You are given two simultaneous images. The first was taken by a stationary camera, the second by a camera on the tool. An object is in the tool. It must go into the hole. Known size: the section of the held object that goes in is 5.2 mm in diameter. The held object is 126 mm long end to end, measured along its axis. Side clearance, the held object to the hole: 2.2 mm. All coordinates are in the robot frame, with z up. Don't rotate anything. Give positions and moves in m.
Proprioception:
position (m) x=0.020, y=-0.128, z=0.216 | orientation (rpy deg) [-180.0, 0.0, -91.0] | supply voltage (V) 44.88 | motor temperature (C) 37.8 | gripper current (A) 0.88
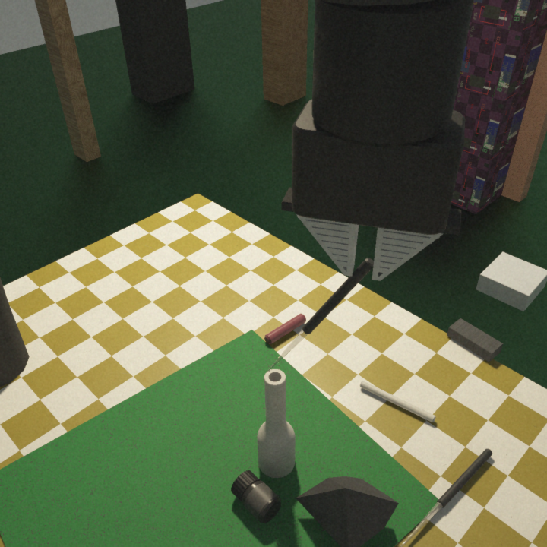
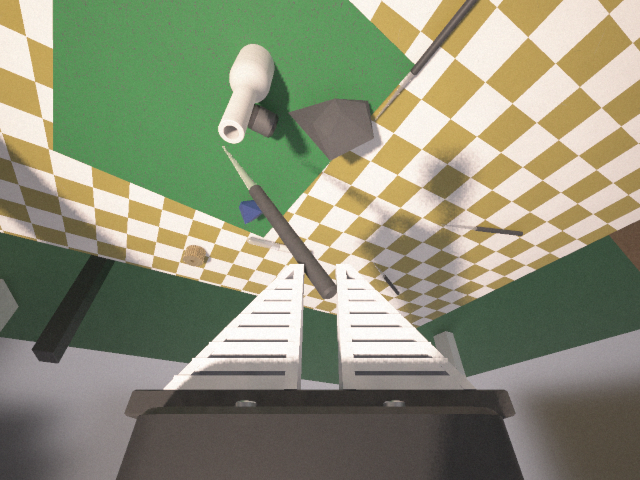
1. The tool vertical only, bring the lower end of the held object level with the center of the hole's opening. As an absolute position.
x=0.020, y=-0.128, z=0.207
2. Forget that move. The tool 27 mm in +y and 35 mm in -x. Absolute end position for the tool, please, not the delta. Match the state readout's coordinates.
x=-0.015, y=-0.101, z=0.216
